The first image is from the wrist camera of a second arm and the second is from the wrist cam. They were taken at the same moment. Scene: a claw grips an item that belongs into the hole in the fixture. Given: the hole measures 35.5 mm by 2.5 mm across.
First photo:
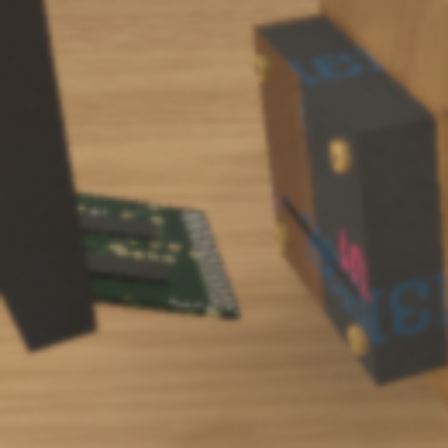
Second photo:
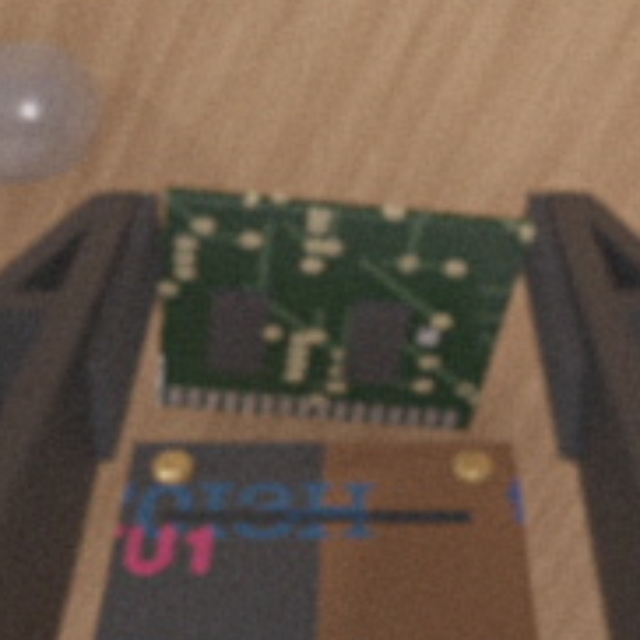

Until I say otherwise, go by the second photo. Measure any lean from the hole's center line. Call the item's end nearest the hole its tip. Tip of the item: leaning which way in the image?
Left

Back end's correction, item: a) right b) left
b

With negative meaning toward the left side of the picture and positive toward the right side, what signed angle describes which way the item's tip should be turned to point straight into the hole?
+6°

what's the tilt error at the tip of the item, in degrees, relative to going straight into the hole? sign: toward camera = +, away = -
-21°

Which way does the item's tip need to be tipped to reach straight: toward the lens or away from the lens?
Toward the lens, by 21°.

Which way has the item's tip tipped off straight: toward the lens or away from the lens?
Away from the lens, by 21°.

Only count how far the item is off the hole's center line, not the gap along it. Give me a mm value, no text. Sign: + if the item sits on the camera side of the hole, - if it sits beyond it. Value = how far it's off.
1

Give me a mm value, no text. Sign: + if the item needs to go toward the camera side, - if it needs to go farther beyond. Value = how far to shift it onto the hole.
-1

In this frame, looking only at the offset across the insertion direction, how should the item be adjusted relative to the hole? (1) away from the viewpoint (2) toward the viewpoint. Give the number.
1
